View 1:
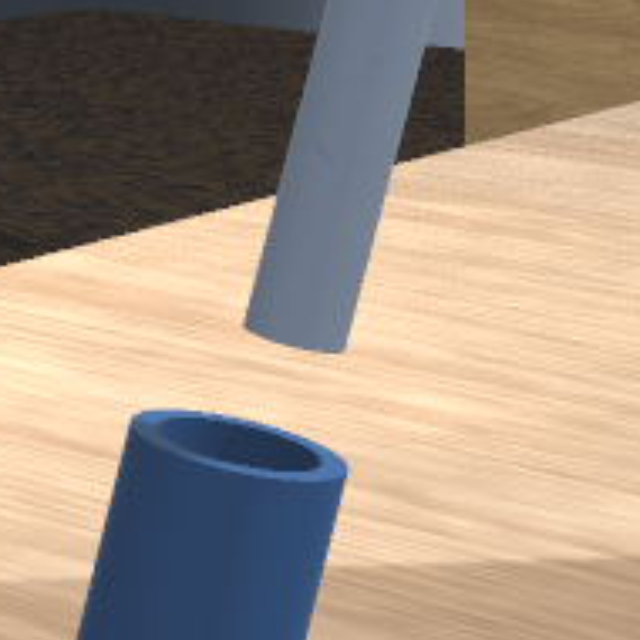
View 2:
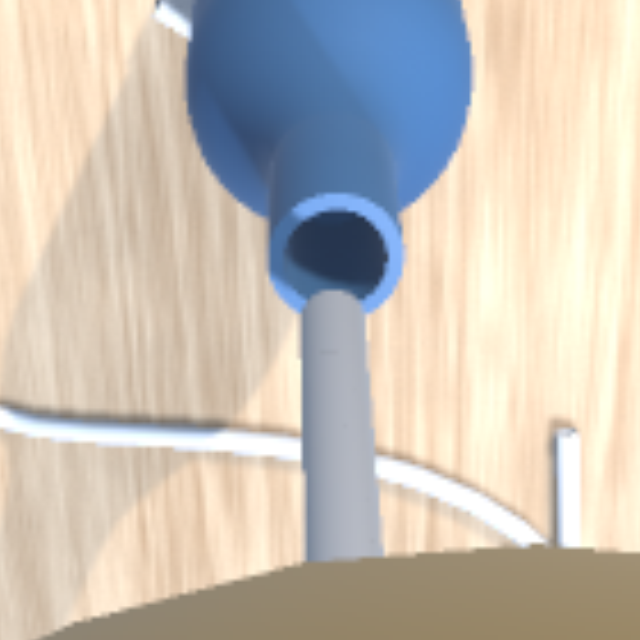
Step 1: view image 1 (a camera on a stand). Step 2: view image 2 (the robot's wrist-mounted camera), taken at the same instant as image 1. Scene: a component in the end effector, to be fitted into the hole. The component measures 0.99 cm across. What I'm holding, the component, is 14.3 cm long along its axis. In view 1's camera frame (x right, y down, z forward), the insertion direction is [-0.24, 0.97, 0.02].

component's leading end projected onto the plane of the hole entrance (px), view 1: (264, 457)
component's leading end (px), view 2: (332, 319)
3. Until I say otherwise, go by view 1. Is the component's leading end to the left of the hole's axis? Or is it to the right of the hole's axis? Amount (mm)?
2.5 mm right
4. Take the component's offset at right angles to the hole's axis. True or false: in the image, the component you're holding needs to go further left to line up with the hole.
True
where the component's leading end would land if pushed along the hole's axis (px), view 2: (331, 283)
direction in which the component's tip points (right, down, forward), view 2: [0.01, -0.68, 0.73]
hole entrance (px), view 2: (335, 260)
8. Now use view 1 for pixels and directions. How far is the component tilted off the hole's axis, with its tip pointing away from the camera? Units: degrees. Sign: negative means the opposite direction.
0
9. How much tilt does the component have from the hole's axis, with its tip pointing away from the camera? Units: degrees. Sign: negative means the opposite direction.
0
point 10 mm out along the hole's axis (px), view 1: (264, 342)
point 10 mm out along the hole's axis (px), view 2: (336, 290)
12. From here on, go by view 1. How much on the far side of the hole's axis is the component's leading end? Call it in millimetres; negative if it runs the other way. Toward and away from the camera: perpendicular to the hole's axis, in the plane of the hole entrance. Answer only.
-3.0
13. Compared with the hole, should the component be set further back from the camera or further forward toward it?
Further back
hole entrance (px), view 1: (239, 444)
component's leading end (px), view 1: (294, 337)
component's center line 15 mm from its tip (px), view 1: (334, 183)
